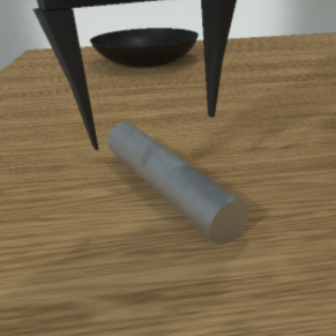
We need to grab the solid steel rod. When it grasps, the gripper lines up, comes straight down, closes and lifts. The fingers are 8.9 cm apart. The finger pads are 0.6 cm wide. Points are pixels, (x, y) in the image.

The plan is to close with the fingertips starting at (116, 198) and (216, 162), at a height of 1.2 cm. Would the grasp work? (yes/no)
yes
